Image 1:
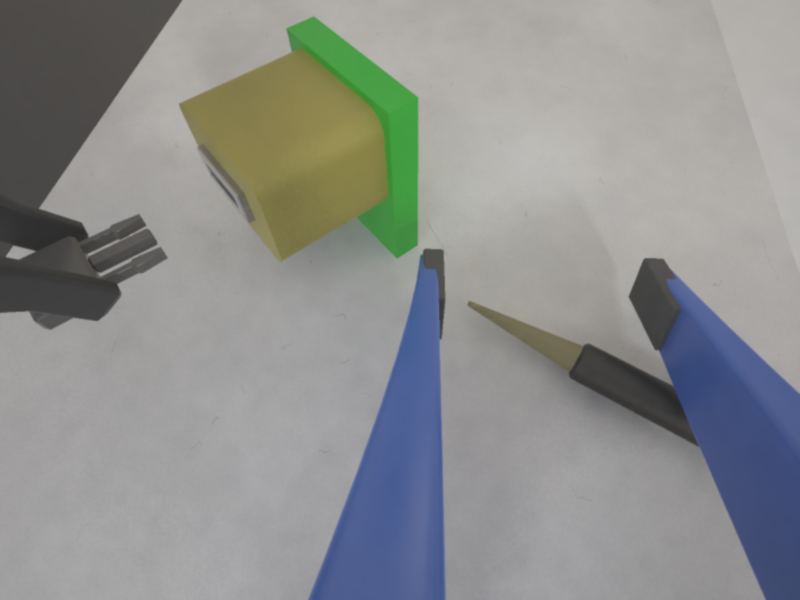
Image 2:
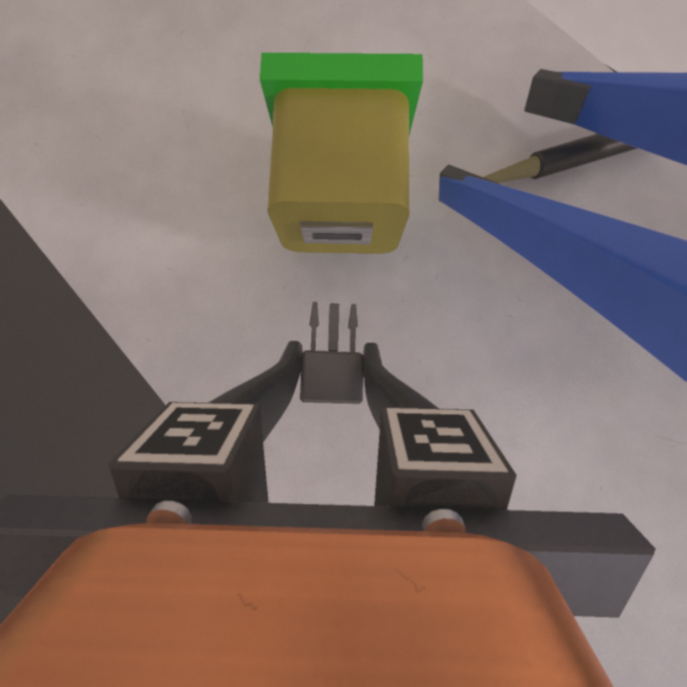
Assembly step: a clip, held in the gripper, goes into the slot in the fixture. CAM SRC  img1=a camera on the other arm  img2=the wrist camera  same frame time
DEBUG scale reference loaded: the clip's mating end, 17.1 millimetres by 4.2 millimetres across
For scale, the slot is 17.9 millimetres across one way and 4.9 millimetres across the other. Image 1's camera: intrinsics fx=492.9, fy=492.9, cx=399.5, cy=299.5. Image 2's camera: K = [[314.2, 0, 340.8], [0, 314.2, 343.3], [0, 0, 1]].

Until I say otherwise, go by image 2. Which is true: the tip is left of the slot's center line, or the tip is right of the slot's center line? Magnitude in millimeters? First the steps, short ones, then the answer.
Tip at [334, 304], slot at [336, 236]
Gap along the axis ≈ 23.3 mm
Pushed straight in, it lands at [335, 243]
Its miss has a component of 0.6 px left
Scale that way ≈ 2.78 px/mm
Offset = 0.6 / 2.78 = 0.2 mm
=> 0.2 mm left
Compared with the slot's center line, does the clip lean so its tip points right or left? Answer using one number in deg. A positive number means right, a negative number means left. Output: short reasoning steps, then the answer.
Tip at [334, 304]
30 mm back along its center line: [331, 389]
If it were straight, that would be at [331, 389]
The difference has a component of 0.2 px left
At about 2.94 px/mm, that's 0.2 / 2.94 = 0.1 mm
Its tail end leans asin(0.1 / 30) = 0° that way
=> 0
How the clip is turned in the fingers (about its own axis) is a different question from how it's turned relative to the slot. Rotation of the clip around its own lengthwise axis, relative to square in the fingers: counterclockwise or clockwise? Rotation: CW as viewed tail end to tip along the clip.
clockwise
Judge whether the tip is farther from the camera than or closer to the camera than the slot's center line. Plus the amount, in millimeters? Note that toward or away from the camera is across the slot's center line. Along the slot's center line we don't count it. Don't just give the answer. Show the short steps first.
Image 2: tip at [334, 304], slot at [336, 236]
Image 1: tip at [153, 235], slot at [222, 185]
Let g be the gap along the axis, d the offset away from image 2's camera, and s the offset to the right in image 2
s ≈ -0.2 mm
In image 2 it looks 23.0 mm out along the axis: 0.89 g + 0.46 d = 23.0
In image 1 it looks 3.4 mm across the axis (down is positive): 0.71 d + 0.7 s = 3.4
Solving: g = 23.3 mm, d = 5.0 mm
=> 5.0 mm farther
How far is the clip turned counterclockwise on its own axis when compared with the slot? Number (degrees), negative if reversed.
-6
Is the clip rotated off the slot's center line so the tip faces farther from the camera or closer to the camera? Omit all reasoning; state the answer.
farther
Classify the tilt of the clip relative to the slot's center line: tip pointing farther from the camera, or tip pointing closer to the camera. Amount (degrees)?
3° farther
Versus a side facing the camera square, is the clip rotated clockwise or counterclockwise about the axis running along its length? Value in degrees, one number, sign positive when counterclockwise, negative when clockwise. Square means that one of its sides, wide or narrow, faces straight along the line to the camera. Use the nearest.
-4
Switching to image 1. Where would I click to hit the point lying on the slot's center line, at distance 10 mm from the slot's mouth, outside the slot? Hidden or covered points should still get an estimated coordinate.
[190, 202]
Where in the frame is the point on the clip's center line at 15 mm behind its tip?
[101, 261]
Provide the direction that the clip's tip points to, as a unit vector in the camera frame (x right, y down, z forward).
[0.79, -0.51, 0.34]
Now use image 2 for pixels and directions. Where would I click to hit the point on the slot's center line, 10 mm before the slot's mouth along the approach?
[336, 263]
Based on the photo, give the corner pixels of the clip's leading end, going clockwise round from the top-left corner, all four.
[312, 301], [356, 304], [354, 307], [312, 305]
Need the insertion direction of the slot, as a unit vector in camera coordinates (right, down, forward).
[0.02, -0.99, 0.15]
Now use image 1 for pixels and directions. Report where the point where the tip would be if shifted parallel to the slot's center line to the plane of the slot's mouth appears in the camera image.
[227, 196]
